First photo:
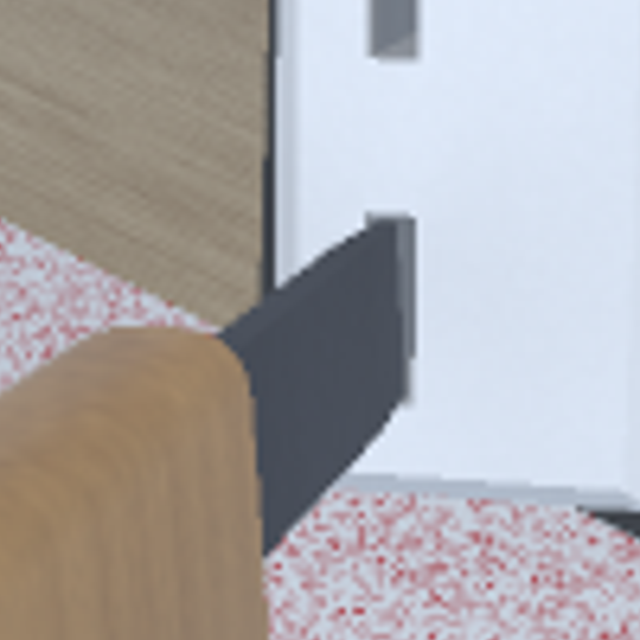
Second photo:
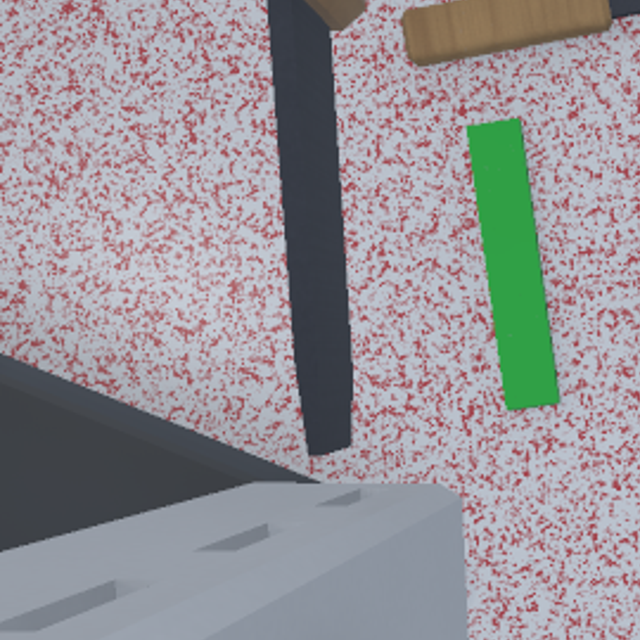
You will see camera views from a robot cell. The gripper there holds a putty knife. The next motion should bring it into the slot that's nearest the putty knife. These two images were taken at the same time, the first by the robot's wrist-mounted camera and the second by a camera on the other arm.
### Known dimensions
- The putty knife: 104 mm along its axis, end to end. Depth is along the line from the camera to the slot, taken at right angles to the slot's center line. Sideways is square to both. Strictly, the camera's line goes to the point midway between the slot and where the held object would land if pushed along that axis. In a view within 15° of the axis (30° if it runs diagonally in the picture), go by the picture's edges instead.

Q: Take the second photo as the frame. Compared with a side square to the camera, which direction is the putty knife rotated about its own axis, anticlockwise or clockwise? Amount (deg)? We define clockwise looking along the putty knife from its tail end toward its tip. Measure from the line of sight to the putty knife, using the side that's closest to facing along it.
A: 17° clockwise

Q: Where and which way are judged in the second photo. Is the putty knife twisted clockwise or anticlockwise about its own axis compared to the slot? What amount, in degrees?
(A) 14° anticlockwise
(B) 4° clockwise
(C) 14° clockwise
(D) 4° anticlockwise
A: D

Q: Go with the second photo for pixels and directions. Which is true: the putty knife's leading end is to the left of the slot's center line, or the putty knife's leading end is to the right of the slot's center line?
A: Left

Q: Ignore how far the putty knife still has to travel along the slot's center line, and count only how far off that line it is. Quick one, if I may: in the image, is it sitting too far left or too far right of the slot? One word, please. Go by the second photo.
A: left

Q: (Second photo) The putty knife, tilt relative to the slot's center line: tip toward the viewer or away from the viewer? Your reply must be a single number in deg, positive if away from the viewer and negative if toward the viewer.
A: 0

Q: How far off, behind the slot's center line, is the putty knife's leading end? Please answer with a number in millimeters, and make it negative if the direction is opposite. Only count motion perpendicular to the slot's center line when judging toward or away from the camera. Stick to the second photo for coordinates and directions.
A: -1
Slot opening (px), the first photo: (389, 310)
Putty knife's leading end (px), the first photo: (393, 307)
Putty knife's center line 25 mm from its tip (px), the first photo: (265, 424)
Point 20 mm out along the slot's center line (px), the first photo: (294, 398)
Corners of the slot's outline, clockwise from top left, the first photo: (365, 212), (416, 216), (413, 407), (363, 403)
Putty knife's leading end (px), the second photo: (331, 451)
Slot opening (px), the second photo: (353, 496)
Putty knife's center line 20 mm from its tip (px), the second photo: (315, 225)
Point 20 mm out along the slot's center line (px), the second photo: (338, 278)
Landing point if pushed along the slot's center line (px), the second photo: (334, 498)
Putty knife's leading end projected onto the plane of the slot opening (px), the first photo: (411, 290)

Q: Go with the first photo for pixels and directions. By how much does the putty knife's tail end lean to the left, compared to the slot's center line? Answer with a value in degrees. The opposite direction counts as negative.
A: 0

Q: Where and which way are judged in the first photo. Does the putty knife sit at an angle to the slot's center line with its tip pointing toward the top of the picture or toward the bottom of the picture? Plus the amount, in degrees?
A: 0°
